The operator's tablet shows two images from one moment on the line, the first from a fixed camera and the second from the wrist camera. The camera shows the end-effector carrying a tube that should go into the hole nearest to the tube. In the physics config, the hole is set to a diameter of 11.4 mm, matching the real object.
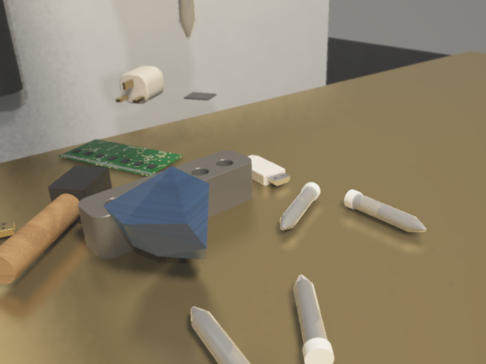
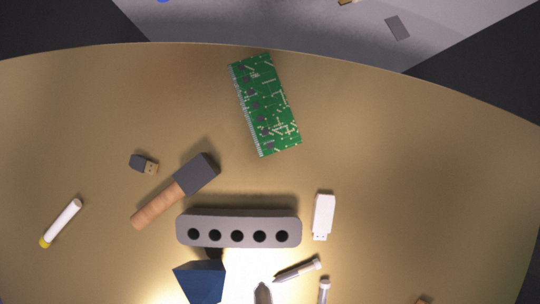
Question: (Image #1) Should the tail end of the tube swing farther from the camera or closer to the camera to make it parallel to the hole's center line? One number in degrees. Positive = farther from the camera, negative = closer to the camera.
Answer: 0
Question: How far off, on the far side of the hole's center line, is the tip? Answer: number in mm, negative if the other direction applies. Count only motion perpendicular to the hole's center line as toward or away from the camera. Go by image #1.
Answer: 0.5
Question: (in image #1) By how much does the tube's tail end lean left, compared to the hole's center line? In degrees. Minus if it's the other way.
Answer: -2
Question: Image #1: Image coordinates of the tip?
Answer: [188, 38]
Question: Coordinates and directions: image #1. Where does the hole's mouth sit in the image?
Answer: [199, 171]
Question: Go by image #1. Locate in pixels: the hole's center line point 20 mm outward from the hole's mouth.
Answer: [197, 142]
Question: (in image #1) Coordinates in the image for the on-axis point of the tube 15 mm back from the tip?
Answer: [186, 10]
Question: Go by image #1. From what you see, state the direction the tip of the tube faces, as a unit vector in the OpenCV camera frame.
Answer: [0.02, 0.90, 0.43]
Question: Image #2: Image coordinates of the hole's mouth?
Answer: [259, 236]
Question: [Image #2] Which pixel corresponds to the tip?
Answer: [261, 282]
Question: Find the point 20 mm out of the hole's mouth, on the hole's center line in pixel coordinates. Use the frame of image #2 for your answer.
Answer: [259, 244]
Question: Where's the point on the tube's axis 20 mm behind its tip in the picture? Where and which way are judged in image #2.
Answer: [263, 302]
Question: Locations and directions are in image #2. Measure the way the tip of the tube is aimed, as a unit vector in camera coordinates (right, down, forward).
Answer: [-0.08, 0.00, 1.00]
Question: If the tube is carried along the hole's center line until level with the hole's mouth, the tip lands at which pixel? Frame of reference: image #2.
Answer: [259, 235]
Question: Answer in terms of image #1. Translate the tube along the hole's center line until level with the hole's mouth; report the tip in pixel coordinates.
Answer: [199, 171]
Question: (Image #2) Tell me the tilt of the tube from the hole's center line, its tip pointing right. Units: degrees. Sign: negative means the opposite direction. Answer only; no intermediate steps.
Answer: -1
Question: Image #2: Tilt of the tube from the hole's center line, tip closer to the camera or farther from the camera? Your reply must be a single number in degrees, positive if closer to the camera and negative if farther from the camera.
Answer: 1
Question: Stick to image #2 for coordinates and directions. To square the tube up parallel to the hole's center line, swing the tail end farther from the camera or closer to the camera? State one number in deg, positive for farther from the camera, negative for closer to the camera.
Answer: -1
